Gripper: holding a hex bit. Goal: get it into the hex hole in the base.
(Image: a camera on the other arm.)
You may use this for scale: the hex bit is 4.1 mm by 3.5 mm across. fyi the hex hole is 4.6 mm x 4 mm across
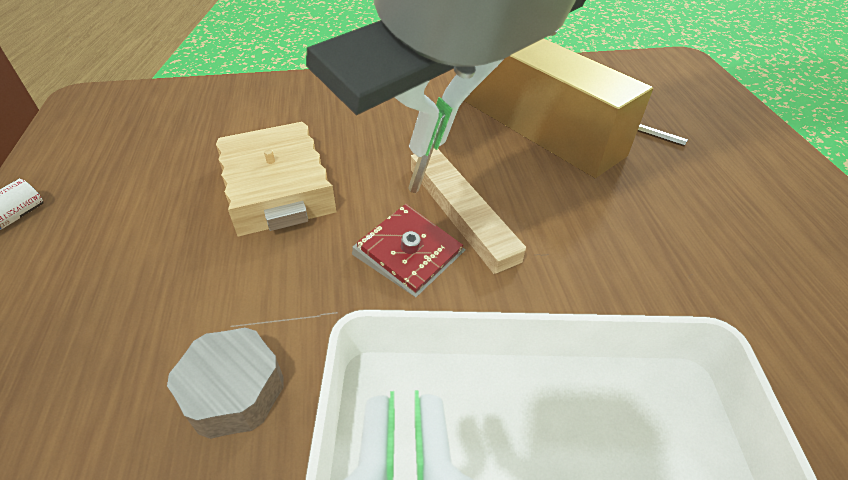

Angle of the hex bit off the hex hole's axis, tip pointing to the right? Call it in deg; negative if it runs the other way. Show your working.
Tip at [413, 189]
10 mm back along its center line: [419, 172]
If it were straight, that would be at [416, 170]
The difference has a component of 2.9 px to the right
At about 2.79 px/mm, that's 2.9 / 2.79 = 1.0 mm
Its tail end leans asin(1.0 / 10) = 6° that way, so its tip points to the left
Answer: -6
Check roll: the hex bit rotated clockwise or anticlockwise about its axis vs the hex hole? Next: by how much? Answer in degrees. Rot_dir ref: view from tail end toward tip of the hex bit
Can't tell exactly from this view: probably between 11 degrees clockwise and 20 degrees anticlockwise. A closer look or another angle would help.
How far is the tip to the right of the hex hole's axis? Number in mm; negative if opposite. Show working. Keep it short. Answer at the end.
Tip at [413, 189], hex hole at [411, 238]
Gap along the axis ≈ 27.6 mm
Pushed straight in, it lands at [405, 234]
Its miss has a component of 6.1 px to the left
Scale that way ≈ 2.4 px/mm
Offset = 6.1 / 2.4 = 2.5 mm
Answer: -2.5
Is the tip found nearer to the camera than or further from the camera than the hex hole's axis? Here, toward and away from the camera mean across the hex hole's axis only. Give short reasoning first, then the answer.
Tip at [413, 189], hex hole at [411, 238]
Gap along the axis ≈ 27.6 mm
Pushed straight in, it lands at [405, 234]
Its miss has a component of 2.1 px further from the camera
Scale that way ≈ 1.87 px/mm
Offset = 2.1 / 1.87 = 1.1 mm
Answer: further
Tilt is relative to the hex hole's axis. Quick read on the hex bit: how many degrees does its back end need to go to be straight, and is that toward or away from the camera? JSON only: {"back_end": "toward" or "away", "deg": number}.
{"back_end": "away", "deg": 5}
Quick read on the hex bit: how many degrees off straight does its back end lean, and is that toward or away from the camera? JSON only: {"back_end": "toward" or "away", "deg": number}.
{"back_end": "toward", "deg": 5}
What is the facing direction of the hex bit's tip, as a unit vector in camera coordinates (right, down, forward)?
[-0.23, 0.52, 0.82]
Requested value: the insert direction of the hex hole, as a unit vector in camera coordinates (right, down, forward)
[-0.13, 0.61, 0.78]
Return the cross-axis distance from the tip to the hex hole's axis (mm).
2.8 mm
